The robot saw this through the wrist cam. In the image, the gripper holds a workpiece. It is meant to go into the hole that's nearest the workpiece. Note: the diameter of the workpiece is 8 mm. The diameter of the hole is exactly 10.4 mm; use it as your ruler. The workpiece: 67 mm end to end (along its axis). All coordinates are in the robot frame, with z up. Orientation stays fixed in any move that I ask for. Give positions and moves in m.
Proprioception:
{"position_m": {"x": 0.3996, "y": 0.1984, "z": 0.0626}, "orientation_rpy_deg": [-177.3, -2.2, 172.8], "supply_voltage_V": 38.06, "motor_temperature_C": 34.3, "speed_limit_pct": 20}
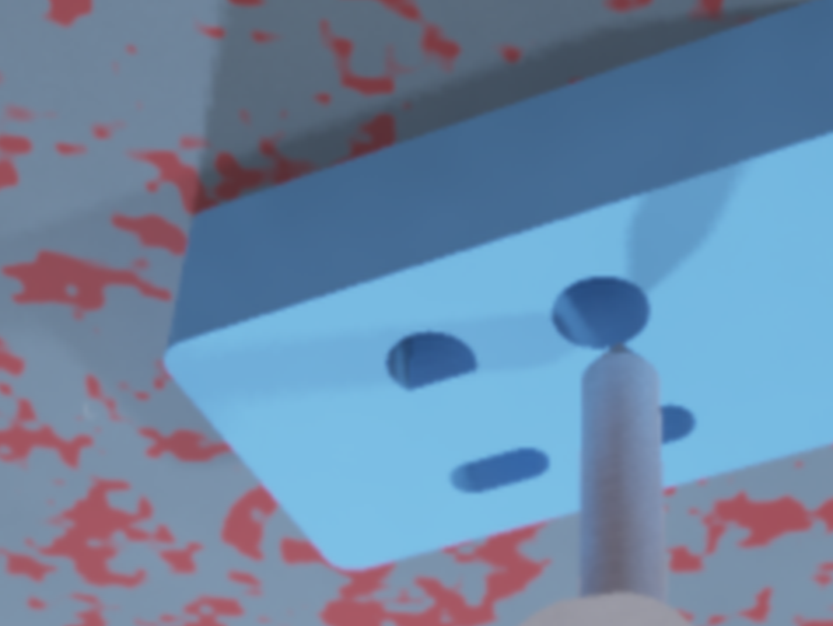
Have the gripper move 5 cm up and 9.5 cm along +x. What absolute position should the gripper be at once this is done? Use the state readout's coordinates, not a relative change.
{"x": 0.4946, "y": 0.1984, "z": 0.1126}
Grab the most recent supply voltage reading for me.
38.06 V
